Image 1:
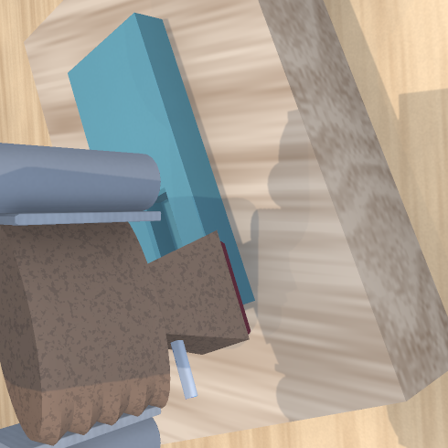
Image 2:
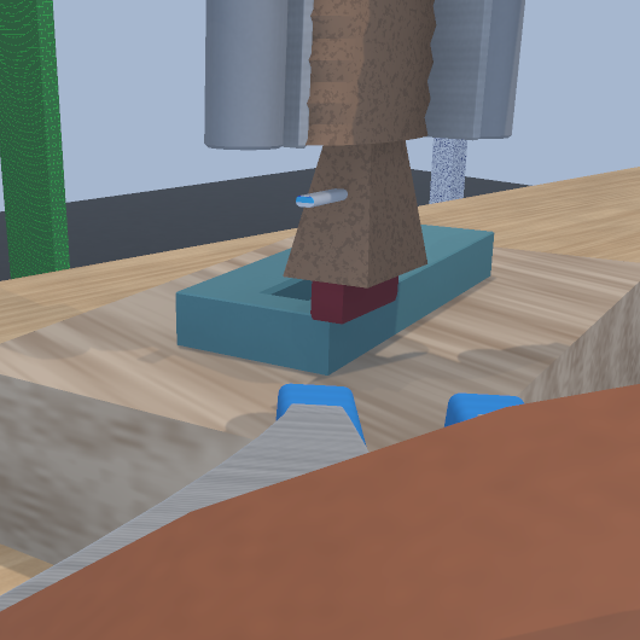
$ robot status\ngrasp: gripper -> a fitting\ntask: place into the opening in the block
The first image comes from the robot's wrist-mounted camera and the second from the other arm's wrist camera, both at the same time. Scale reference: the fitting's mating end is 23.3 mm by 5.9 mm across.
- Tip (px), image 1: [229, 289]
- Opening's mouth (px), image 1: [166, 243]
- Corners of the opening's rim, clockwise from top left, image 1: [142, 204], [163, 191], [192, 286], [169, 295]
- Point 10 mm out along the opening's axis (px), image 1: [138, 247]
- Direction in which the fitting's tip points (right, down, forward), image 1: [0.67, 0.00, 0.74]
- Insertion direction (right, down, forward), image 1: [0.65, -0.05, 0.76]
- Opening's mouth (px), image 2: [318, 280]
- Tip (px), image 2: [355, 309]
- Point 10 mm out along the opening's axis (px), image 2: [319, 231]
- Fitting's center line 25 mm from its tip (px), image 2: [363, 167]
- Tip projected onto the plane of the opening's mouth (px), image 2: [355, 314]
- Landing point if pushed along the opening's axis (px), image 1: [231, 289]

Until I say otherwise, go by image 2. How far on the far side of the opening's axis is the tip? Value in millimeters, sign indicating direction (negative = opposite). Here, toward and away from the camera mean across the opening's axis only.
-23

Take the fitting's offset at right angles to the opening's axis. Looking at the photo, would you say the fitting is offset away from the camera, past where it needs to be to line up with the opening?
No

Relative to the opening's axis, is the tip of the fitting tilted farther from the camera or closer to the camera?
Closer

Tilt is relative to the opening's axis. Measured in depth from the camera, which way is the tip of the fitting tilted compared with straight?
Toward the camera

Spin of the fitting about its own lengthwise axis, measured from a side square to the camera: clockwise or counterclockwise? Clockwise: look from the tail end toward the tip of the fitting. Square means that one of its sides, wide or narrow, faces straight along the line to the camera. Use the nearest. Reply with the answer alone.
Clockwise

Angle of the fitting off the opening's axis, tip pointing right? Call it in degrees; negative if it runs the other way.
-1

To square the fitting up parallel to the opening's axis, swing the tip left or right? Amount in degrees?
1° right

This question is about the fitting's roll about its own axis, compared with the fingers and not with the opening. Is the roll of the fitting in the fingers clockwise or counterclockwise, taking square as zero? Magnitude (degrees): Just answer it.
22° counterclockwise
